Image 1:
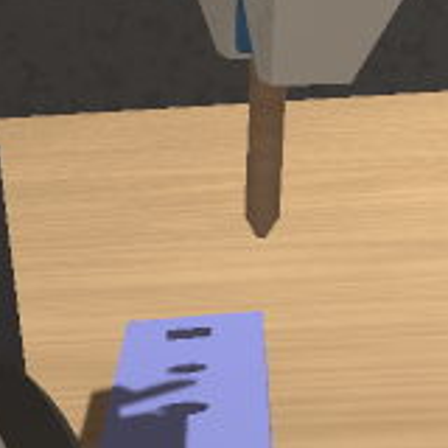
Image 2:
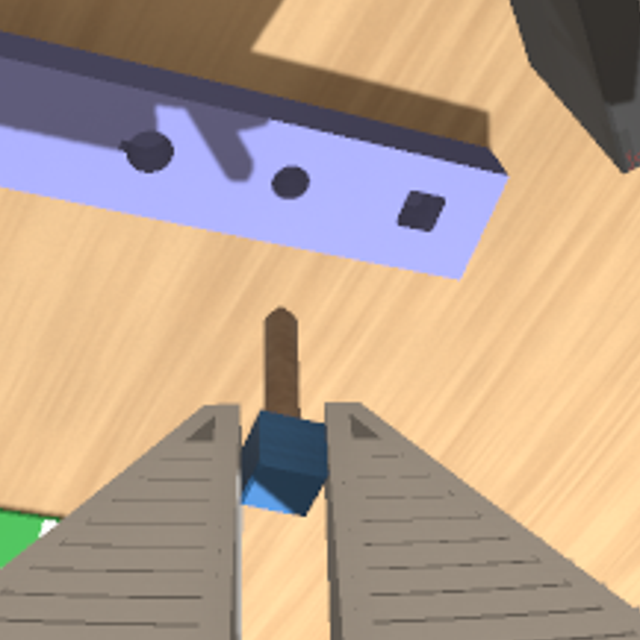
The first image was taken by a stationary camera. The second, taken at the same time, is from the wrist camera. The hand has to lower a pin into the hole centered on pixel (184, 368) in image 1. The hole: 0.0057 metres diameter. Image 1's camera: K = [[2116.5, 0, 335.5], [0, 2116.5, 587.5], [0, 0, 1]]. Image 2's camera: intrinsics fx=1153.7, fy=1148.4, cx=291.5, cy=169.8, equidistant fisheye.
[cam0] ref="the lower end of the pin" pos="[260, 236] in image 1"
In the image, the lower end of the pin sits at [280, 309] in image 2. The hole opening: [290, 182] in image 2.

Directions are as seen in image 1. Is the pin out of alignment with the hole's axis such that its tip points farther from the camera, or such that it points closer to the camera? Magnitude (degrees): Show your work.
If it were straight, the pin would be seen about 80° from end-on
It's seen about 73° from end-on
Its back end leans 80 - 73 = 7° closer to the camera, so its tip points farther from the camera
Final answer: farther, 7°

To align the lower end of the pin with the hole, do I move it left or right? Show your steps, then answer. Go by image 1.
Tip at [260, 236], hole at [184, 368]
Gap along the axis ≈ 17.0 mm
Pushed straight in, it lands at [271, 362]
Its miss has a component of 87.0 px right
Scale that way ≈ 7.46 px/mm
Offset = 87.0 / 7.46 = 11.7 mm
Final answer: left

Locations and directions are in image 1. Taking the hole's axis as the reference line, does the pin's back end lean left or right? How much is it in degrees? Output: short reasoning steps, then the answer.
Tip at [260, 236]
10 mm back along its center line: [264, 161]
If it were straight, that would be at [254, 159]
The difference has a component of 9.8 px right
At about 7.72 px/mm, that's 9.8 / 7.72 = 1.3 mm
Its back end leans asin(1.3 / 10) = 7° that way, so its tip points left
Final answer: right, 7°

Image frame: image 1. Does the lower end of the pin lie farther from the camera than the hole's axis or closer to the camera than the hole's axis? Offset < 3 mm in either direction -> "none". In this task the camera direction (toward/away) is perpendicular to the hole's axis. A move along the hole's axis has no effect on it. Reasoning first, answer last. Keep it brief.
Image 1: tip at [260, 236], hole at [184, 368]
Image 2: tip at [280, 309], hole at [290, 182]
Let g be the gap along the axis, d the offset away from image 1's camera, and s the offset to the right in image 1
s ≈ 11.7 mm
In image 1 it looks 16.3 mm out along the axis: 0.97 g + 0.23 d = 16.3
In image 2 it looks -7.4 mm across the axis (right is positive): 0.82 d - 0.57 s = -7.4
Solving: g = 17.0 mm, d = -0.9 mm
Final answer: none
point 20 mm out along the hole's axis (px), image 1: [170, 219]
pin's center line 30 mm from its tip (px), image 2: [283, 468]
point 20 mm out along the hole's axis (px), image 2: [316, 255]
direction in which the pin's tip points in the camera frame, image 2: [-0.02, -0.56, 0.83]
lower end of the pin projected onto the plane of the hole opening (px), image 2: [262, 245]

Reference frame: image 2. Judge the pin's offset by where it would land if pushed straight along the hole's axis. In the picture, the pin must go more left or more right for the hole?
More right
